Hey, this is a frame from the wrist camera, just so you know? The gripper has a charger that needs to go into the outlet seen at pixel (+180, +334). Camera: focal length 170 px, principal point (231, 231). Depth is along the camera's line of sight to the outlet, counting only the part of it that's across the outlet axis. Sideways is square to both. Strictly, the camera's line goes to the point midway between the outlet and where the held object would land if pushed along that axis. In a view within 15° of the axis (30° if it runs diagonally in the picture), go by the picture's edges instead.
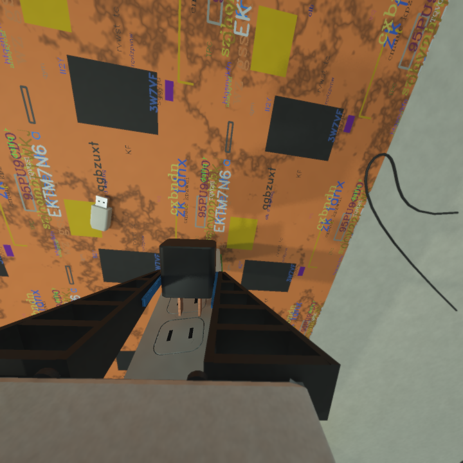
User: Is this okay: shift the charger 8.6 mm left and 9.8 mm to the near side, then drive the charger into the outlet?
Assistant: No. Swing the charger's back end 9° left and 5° to the near side, pivoting on its leading end. Roll it 3° counterclockwise, as seen from its back end. Then make that move, and guide it straight in.
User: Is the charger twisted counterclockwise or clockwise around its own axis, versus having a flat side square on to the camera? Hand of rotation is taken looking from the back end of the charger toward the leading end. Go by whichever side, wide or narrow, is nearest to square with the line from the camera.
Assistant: clockwise
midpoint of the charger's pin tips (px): (190, 313)
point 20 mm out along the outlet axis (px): (174, 309)
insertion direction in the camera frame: [0.07, 0.93, 0.37]
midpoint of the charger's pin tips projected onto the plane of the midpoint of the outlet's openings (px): (191, 316)
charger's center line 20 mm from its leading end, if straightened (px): (185, 289)
